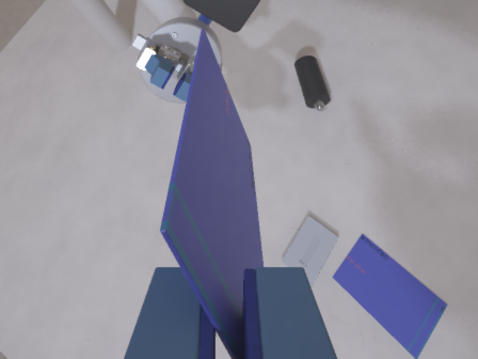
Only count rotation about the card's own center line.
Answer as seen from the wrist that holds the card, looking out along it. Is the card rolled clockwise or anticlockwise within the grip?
Anticlockwise

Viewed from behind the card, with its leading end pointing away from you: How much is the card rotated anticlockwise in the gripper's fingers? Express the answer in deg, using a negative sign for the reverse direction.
+20

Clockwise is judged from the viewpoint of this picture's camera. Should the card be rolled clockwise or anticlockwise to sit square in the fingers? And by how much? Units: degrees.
Clockwise, 20°
